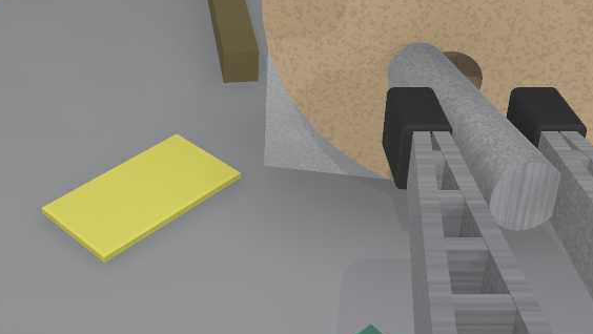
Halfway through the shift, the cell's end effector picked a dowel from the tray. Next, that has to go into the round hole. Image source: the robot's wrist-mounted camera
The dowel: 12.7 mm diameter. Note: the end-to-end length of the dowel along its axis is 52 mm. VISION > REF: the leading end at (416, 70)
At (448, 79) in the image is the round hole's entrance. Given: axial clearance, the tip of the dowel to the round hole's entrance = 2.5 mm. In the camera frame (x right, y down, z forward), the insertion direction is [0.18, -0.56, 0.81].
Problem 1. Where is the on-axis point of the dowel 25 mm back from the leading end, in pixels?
(462, 122)
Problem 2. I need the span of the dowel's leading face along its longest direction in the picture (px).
61
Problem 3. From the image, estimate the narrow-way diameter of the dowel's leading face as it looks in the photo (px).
51
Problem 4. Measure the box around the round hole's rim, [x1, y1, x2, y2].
[415, 51, 482, 106]
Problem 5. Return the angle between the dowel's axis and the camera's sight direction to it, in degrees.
31
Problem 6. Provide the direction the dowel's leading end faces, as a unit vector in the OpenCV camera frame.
[-0.15, -0.45, 0.88]
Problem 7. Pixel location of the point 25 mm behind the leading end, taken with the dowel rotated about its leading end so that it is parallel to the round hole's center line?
(416, 137)
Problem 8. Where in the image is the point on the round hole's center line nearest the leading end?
(449, 85)
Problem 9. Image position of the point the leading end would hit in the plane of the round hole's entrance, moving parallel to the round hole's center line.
(416, 64)
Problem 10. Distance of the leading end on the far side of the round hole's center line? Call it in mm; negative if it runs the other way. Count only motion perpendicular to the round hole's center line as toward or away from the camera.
-4
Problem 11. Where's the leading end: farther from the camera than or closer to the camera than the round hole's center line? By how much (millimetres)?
4 mm closer
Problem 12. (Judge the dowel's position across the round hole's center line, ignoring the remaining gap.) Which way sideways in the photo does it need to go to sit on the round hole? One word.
right
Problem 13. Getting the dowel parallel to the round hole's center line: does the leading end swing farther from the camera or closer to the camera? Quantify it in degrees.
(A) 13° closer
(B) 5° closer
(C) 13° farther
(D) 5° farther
B
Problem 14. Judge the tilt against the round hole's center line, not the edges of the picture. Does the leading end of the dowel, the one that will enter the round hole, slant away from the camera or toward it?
away
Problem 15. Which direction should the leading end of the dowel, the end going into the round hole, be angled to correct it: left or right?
right
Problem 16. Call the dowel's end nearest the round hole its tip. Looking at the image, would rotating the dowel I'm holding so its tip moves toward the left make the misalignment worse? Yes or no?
Yes
